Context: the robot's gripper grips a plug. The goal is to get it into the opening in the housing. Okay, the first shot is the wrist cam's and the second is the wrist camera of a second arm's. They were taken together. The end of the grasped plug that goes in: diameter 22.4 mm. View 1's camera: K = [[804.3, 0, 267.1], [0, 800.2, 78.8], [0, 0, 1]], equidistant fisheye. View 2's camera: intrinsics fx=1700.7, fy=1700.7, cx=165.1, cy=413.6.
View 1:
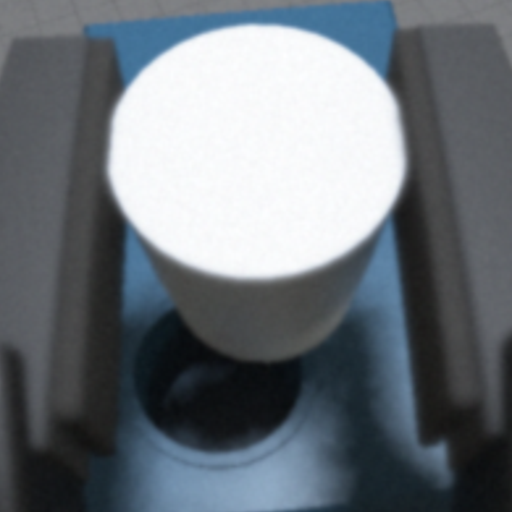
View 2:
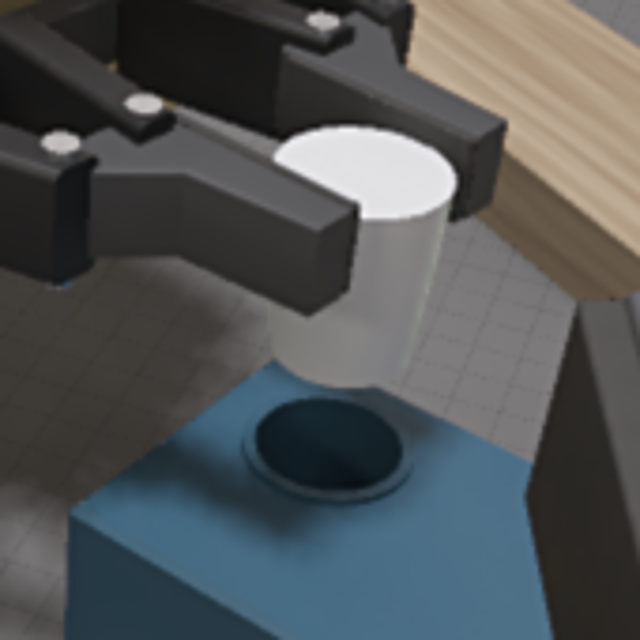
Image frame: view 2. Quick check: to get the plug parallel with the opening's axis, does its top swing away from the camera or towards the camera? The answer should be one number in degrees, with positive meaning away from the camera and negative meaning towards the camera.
-0.7
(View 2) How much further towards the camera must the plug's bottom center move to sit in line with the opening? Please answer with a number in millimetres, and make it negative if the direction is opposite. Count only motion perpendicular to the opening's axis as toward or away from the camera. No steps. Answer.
-7.4
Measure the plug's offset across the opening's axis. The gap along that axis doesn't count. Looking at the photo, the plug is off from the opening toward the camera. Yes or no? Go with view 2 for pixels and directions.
Yes
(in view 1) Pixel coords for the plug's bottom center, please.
(263, 276)
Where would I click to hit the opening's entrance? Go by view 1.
(217, 371)
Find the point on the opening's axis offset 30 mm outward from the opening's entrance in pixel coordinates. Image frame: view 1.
(198, 285)
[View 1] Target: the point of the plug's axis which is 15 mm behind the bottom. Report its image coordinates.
(260, 214)
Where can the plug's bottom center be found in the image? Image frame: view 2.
(339, 346)
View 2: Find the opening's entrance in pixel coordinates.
(328, 443)
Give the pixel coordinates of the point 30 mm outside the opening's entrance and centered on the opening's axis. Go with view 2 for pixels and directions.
(352, 279)
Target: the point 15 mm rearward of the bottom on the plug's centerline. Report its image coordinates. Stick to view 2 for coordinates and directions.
(352, 256)
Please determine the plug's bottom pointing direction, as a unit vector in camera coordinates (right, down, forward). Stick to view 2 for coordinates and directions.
[-0.05, 0.79, 0.61]
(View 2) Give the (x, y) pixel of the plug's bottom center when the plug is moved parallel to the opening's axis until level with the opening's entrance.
(320, 473)
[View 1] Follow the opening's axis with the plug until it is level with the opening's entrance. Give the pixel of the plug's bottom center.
(265, 345)
